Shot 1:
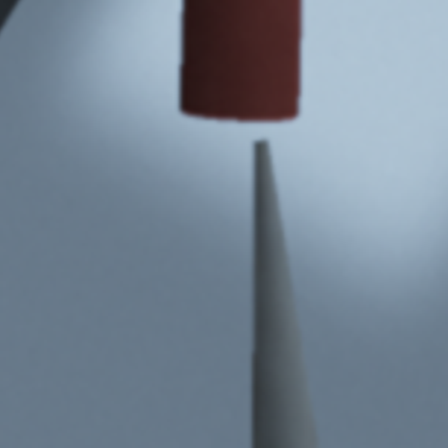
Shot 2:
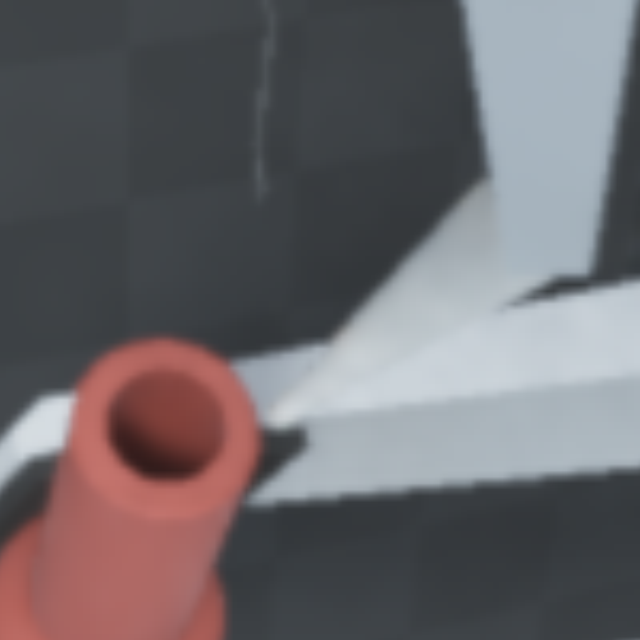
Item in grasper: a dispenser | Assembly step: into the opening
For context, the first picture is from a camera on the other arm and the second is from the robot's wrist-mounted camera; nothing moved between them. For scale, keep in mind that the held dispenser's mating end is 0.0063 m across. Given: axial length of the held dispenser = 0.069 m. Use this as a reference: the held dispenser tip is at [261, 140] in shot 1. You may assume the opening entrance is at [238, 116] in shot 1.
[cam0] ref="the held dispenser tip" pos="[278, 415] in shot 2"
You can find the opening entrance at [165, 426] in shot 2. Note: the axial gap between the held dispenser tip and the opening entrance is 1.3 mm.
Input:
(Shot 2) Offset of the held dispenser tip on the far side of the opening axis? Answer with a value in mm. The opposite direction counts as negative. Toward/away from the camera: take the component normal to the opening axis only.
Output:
2

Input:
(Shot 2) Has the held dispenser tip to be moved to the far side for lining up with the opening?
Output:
No

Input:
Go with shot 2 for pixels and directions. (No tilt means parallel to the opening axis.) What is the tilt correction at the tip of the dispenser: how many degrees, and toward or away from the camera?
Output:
6° away from the camera

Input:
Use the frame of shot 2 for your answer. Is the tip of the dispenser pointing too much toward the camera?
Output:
Yes

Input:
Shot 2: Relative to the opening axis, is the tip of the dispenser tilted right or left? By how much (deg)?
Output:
15 degrees left

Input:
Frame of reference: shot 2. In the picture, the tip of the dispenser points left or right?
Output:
left

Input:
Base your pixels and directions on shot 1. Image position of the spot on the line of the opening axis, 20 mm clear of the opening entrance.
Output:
[232, 348]

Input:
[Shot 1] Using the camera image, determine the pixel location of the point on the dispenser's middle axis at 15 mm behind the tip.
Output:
[276, 331]

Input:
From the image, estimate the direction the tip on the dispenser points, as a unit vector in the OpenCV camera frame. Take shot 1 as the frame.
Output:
[-0.03, -0.95, 0.30]

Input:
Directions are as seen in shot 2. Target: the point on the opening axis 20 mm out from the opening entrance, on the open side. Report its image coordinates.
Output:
[211, 285]

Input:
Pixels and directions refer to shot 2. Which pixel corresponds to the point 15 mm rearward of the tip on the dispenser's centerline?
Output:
[402, 318]

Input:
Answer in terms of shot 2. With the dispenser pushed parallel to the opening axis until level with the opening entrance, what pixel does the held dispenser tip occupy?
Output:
[274, 424]

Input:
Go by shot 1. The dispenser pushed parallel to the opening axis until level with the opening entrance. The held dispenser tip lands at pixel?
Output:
[261, 124]

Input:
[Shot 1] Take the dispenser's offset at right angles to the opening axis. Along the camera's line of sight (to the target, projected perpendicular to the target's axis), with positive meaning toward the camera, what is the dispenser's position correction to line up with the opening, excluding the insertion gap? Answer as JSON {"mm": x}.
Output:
{"mm": -6}

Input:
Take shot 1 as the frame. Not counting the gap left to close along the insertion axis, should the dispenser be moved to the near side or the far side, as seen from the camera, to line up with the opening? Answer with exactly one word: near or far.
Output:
far
